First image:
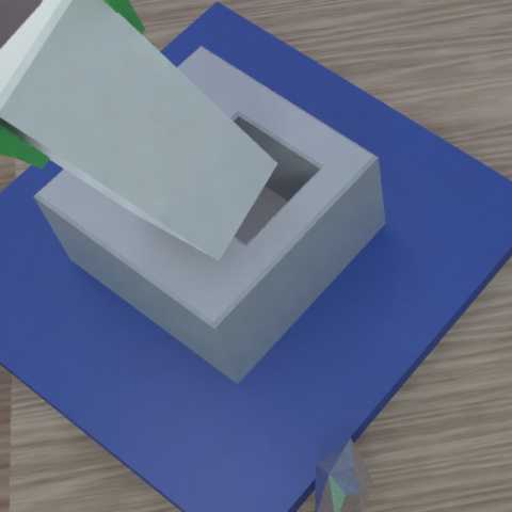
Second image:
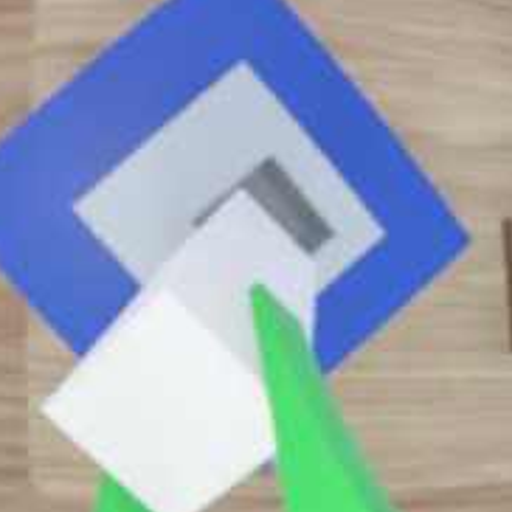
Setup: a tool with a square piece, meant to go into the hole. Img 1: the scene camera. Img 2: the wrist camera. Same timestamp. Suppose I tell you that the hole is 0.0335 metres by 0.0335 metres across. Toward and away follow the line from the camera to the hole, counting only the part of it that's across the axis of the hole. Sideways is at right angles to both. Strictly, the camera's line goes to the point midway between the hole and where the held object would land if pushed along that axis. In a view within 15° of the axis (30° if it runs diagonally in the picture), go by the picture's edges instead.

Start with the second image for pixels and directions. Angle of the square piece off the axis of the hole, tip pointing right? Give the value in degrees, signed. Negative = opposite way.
16
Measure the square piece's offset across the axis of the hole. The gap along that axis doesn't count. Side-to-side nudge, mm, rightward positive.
9.6 mm
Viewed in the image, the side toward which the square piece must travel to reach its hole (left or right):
Right
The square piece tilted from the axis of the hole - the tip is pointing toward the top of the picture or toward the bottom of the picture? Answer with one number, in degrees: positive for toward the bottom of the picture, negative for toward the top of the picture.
-10
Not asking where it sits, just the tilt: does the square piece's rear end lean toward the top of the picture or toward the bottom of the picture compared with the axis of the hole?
down
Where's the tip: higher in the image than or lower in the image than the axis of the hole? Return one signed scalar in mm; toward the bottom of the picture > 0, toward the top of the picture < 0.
9.9
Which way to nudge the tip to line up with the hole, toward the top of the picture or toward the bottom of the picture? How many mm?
9.9 mm up
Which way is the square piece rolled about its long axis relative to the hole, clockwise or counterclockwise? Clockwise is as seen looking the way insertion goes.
counterclockwise
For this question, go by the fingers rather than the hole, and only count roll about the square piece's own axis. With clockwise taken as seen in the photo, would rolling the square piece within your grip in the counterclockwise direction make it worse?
Yes
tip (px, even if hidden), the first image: x=206, y=190
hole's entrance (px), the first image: x=241, y=176
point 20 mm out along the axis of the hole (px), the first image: x=230, y=136
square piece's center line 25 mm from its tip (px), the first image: x=166, y=159
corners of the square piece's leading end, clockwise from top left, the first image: x=194, y=126, x=273, y=166, x=219, y=256, x=141, y=213
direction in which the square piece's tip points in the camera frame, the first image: [0.24, 0.28, 0.93]
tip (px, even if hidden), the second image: x=241, y=261
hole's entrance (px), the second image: x=266, y=228
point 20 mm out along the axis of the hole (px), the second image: x=279, y=230
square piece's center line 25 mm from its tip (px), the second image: x=231, y=283
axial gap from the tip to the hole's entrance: 10.0 mm
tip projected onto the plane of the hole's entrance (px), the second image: x=236, y=258
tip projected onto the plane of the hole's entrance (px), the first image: x=213, y=208
